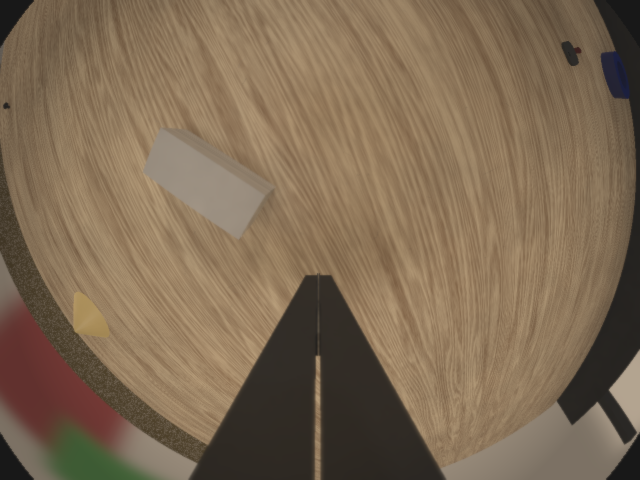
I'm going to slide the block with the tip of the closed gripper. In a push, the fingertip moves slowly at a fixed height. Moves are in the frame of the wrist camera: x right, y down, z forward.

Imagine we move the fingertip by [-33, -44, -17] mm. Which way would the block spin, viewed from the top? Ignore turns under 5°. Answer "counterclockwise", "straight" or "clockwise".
counterclockwise

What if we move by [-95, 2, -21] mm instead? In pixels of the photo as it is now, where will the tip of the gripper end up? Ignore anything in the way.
[139, 285]

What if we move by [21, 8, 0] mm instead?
[359, 297]

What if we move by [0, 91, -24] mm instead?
[318, 445]

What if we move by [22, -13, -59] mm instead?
[402, 276]

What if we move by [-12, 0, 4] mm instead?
[296, 281]
